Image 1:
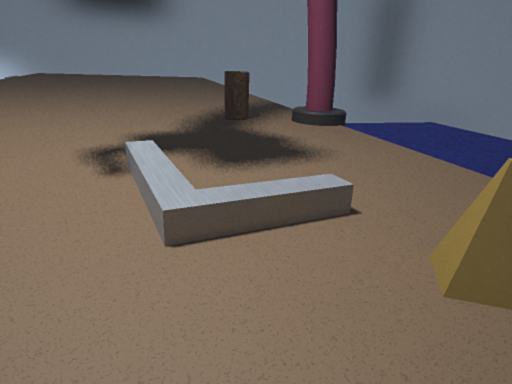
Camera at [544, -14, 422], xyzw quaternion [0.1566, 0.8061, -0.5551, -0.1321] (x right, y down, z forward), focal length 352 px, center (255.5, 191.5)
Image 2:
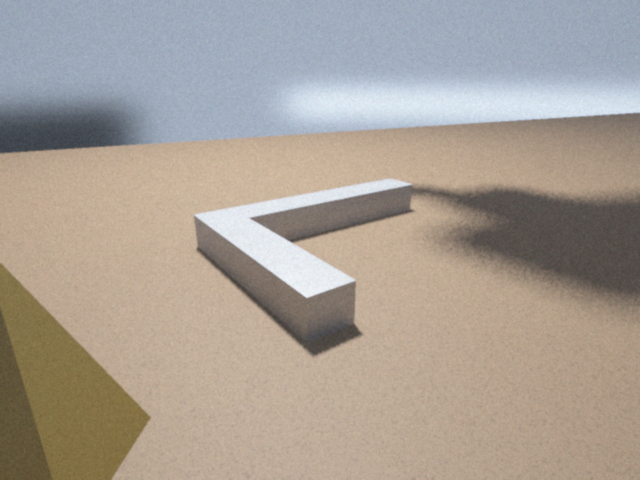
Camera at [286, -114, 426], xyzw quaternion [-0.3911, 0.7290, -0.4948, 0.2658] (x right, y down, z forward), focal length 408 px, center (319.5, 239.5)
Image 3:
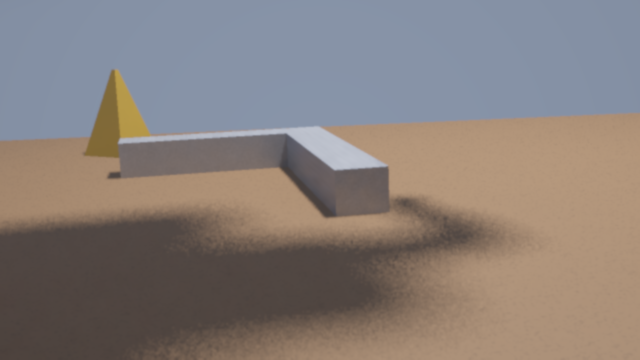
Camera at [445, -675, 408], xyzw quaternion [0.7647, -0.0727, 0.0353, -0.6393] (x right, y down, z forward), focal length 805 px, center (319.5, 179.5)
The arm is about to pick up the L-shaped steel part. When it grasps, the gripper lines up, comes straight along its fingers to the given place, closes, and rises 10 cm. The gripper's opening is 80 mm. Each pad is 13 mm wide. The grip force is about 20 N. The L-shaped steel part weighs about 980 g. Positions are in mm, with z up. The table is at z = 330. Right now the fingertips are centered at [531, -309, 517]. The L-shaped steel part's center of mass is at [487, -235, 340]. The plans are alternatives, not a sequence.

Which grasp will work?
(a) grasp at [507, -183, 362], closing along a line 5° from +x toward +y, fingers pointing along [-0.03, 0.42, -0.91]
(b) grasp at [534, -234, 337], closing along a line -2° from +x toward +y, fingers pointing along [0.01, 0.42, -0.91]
(b)
